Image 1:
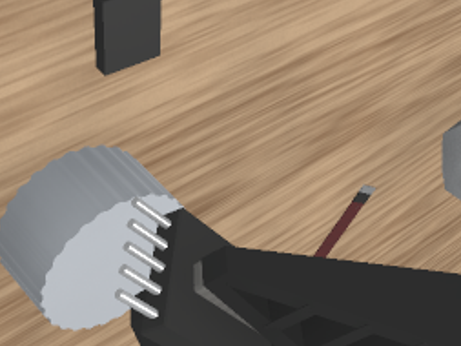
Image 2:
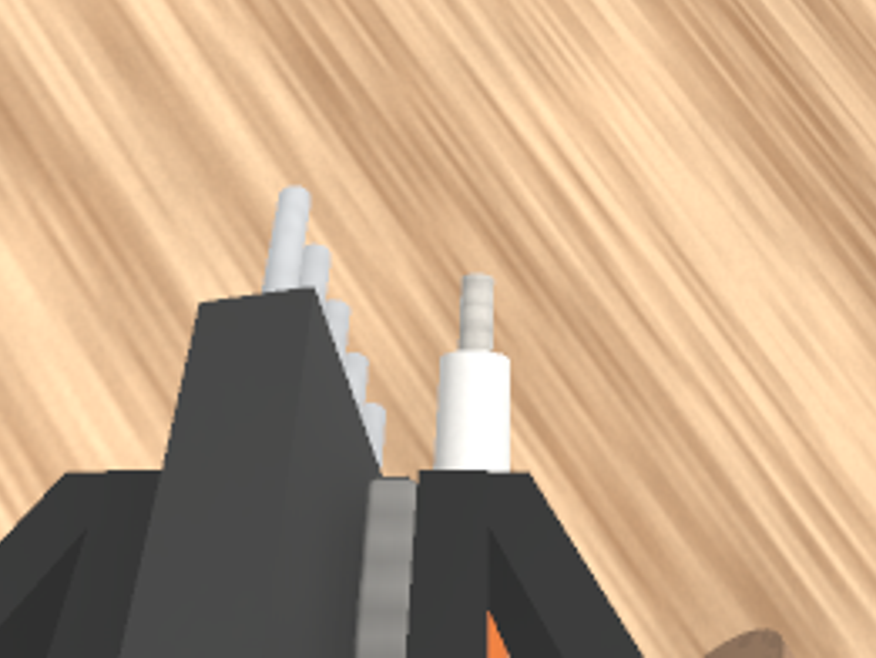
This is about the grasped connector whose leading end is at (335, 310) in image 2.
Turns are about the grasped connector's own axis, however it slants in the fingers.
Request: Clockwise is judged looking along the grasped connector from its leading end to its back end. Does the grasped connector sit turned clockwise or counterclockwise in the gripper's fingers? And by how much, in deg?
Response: 11 degrees clockwise

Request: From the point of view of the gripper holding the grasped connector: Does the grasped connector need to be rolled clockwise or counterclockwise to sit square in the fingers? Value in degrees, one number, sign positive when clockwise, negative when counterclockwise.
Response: 11

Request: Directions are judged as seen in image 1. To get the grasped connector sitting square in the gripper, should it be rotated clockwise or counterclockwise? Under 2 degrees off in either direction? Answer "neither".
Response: counterclockwise

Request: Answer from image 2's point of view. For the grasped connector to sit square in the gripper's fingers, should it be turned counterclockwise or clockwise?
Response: clockwise

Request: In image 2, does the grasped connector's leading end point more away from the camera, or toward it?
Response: away
